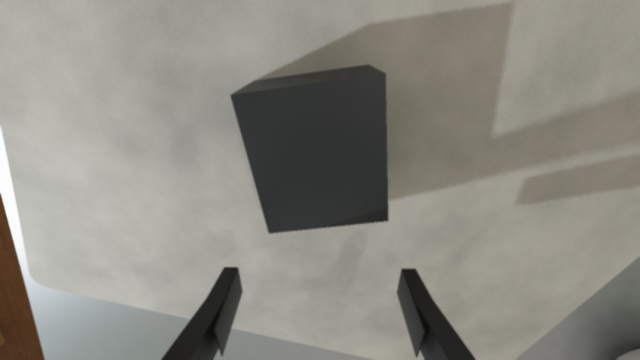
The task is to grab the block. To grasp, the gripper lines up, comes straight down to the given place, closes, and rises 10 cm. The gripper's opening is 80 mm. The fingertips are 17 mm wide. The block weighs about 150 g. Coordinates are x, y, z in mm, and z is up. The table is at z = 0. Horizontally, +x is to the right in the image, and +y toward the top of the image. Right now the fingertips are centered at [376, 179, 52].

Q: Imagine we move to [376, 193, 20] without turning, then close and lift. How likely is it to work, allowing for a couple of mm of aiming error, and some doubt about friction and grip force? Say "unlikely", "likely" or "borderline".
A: unlikely
